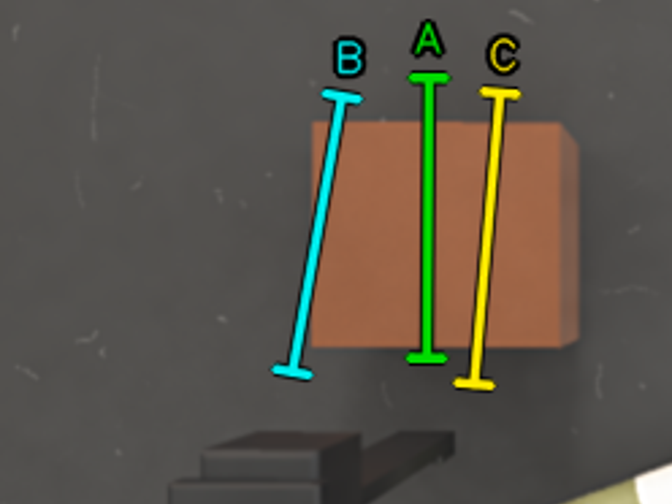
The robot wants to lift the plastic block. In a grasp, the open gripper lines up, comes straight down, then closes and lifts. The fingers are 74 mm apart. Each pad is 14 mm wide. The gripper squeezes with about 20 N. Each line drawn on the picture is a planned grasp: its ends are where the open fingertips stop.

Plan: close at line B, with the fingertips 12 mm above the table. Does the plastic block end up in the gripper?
No.
